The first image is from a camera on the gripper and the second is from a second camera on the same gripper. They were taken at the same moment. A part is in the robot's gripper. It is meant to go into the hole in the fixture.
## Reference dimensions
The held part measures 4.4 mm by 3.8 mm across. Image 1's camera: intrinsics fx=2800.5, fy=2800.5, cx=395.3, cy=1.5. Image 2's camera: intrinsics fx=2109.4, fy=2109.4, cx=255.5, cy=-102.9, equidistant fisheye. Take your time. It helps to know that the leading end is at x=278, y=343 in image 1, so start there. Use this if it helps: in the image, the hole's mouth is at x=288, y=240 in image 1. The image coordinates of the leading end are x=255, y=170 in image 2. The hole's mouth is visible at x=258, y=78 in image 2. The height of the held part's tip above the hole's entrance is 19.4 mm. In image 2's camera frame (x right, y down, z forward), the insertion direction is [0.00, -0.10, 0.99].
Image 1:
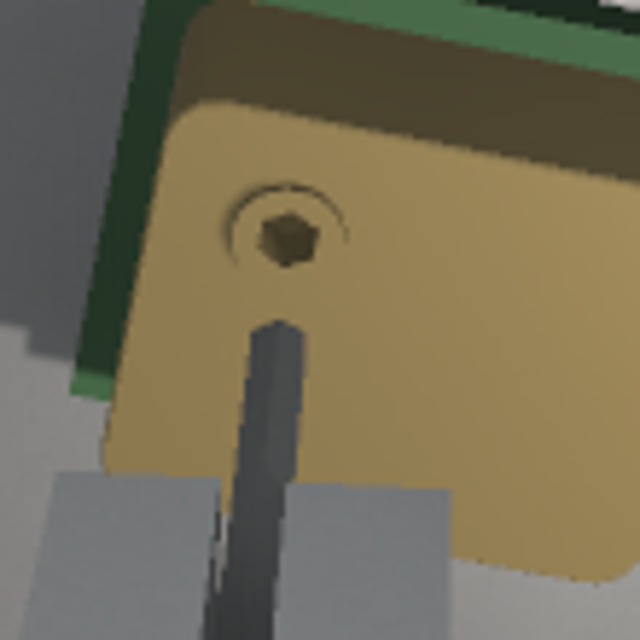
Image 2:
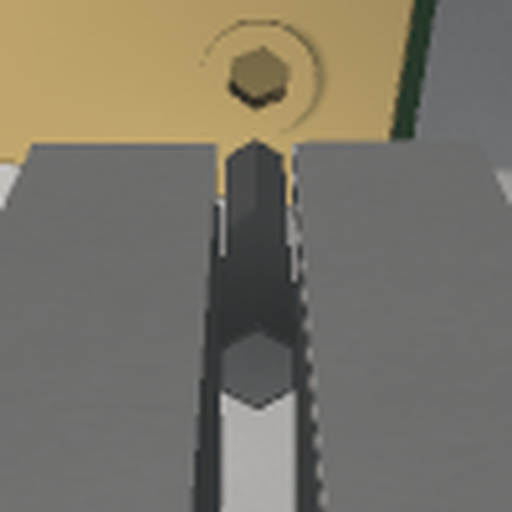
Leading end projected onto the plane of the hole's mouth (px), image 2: x=255, y=112
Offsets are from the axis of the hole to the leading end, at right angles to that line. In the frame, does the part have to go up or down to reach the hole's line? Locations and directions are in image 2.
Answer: It has to go up in the frame.
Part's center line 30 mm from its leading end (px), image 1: x=251, y=603
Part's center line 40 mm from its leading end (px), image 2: x=257, y=357
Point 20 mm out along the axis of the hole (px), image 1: x=273, y=379
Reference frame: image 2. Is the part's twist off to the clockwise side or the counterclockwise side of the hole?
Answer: counterclockwise
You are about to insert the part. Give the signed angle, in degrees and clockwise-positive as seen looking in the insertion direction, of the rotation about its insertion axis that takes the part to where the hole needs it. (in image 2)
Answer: +9.4°
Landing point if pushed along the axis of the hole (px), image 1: x=292, y=210
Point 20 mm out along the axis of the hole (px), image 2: x=259, y=134
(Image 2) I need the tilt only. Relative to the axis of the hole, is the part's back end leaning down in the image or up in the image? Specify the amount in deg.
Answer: 0.0°
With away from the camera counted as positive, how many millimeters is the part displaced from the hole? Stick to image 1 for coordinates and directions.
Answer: -2.6 mm
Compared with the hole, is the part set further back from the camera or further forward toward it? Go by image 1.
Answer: Further forward
